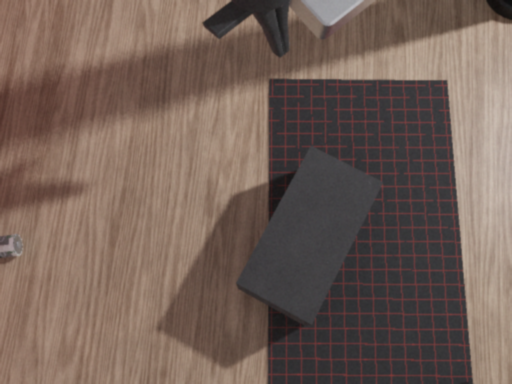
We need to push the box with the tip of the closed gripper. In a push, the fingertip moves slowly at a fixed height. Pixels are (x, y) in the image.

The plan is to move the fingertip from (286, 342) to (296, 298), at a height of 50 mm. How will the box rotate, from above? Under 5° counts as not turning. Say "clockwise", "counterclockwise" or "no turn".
no turn
